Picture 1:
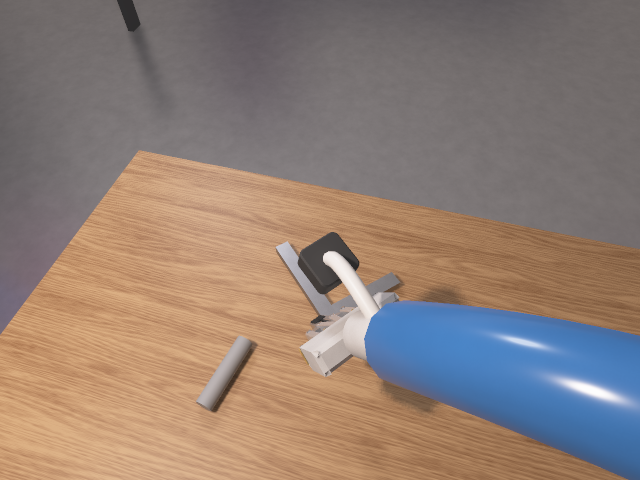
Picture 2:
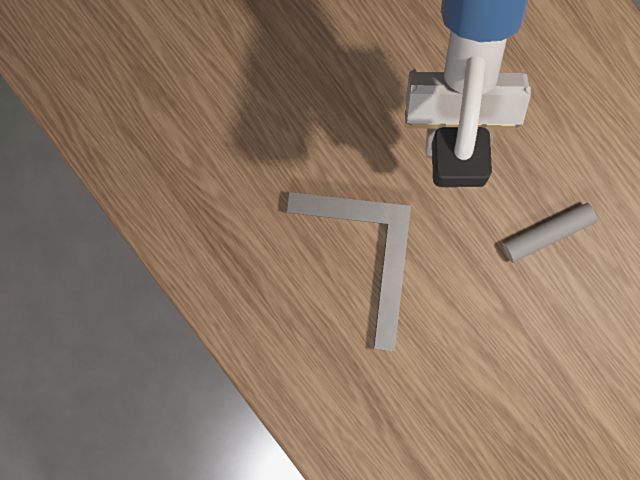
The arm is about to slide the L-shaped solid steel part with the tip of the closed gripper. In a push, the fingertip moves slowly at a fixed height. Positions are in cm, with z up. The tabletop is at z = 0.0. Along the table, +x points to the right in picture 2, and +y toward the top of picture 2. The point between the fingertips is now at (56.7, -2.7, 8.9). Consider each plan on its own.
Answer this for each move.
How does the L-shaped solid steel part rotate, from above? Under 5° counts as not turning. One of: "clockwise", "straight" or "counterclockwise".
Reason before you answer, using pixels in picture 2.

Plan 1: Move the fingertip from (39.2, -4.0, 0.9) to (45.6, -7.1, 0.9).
Center of mass: (370, 248)
Path: (262, 196) to (327, 228)
The line of the push goes through the center of mass.
That leaves almost no lever to turn it.
Answer: straight

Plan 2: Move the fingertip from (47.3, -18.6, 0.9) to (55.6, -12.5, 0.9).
Center of mass: (370, 248)
Path: (344, 345) to (428, 282)
Looking along the push, its line passes 6.1 cm right of the center of mass.
Pushing on the right turns it counterclockwise.
Answer: counterclockwise

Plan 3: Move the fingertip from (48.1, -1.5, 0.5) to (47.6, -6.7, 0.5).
Center of mass: (370, 248)
Path: (352, 172) to (347, 224)
Looking along the push, its line passes 2.5 cm right of the center of mass.
Pushing on the right turns it counterclockwise.
Answer: counterclockwise

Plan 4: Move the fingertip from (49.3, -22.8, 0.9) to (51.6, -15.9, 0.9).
Center of mass: (370, 248)
Path: (364, 388) to (388, 317)
Looking along the push, its line passes 3.9 cm right of the center of mass.
Pushing on the right turns it counterclockwise.
Answer: counterclockwise

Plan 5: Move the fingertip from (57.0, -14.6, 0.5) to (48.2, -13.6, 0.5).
Center of mass: (370, 248)
Path: (442, 304) to (353, 293)
Looking along the push, its line passes 4.6 cm left of the center of mass.
Pushing on the left turns it clockwise.
Answer: clockwise

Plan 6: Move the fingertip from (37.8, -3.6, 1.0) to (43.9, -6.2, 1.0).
Center of mass: (370, 248)
Path: (248, 192) to (310, 219)
Looking along the push, its line passes 0.3 cm left of the center of mass.
That leaves almost no lever to turn it.
Answer: straight

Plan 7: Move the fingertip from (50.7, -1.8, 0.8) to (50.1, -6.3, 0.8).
Center of mass: (370, 248)
Path: (378, 174) to (373, 220)
The line of the push goes through the center of mass.
That leaves almost no lever to turn it.
Answer: straight
